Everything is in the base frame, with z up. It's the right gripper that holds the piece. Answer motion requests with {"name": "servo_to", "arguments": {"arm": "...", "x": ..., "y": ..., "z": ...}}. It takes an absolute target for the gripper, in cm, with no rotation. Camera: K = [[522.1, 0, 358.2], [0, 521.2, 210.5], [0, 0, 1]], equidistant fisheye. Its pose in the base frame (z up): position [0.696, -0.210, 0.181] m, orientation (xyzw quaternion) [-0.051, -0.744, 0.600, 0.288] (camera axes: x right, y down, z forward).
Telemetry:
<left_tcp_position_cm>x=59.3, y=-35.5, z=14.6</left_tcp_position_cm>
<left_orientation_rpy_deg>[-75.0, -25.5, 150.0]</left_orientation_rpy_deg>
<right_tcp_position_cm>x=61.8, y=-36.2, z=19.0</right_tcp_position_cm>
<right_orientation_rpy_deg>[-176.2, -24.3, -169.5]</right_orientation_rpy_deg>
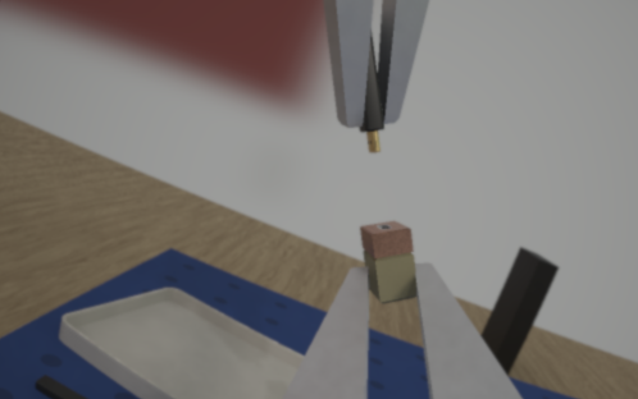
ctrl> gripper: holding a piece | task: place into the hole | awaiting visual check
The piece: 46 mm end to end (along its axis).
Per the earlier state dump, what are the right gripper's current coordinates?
x=61.8, y=-36.2, z=19.0
